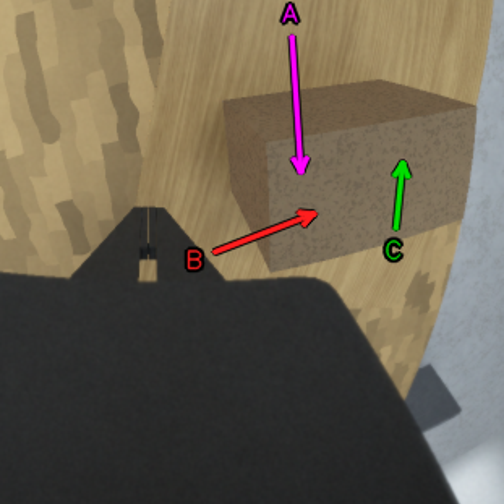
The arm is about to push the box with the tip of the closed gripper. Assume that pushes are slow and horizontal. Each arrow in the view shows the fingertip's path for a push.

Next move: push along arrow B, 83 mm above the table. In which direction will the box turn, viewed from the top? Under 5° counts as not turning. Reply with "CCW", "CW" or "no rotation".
no rotation
